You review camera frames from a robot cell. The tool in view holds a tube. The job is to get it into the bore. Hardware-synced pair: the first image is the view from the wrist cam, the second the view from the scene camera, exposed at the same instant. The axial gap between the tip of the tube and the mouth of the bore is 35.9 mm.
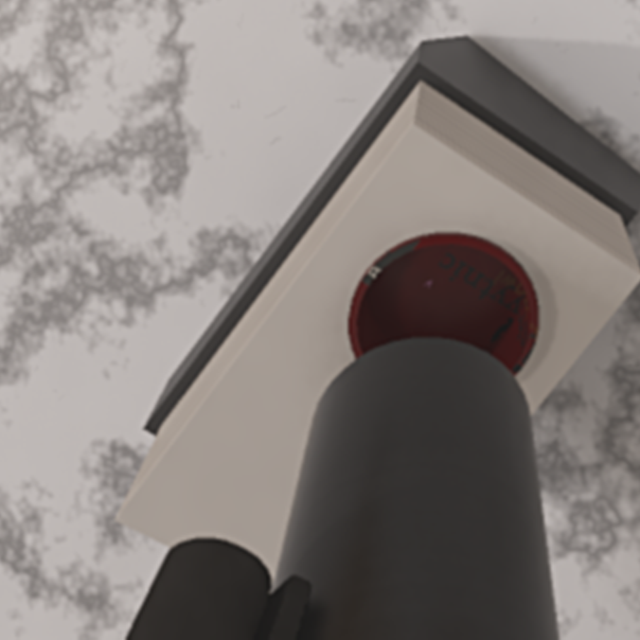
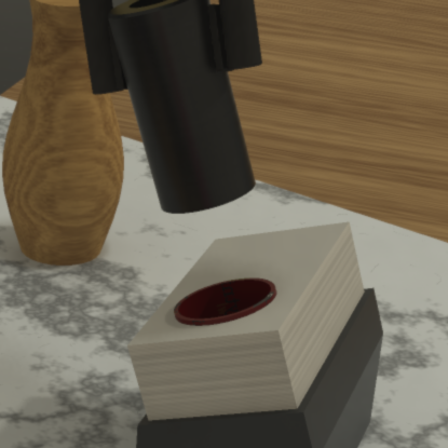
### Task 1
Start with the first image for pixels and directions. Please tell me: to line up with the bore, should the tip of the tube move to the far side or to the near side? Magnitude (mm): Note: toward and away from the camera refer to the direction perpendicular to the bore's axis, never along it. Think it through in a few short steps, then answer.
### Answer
The first image: tip at (422, 436), bore at (445, 324)
The second image: tip at (208, 194), bore at (224, 298)
Let g be the gap along the axis, d the offset away from the first image's camera, and s the offset to the right in the first image
s ≈ -2.5 mm
In the first image it looks 14.9 mm out along the axis: 0.51 g + 0.86 d + 0.01 s = 14.9
In the second image it looks 32.7 mm out along the axis: 0.94 g + 0.33 d - 0.06 s = 32.7
Solving: g = 36.0 mm, d = -4.0 mm
So: far side, 4.0 mm
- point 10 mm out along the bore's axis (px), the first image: (443, 355)
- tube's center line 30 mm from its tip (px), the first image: (413, 616)
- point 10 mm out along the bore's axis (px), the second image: (217, 270)
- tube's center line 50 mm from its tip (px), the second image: (166, 39)
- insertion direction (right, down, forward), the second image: [0.25, 0.89, 0.39]
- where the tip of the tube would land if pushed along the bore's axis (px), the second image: (234, 299)
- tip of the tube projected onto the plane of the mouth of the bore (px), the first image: (432, 305)
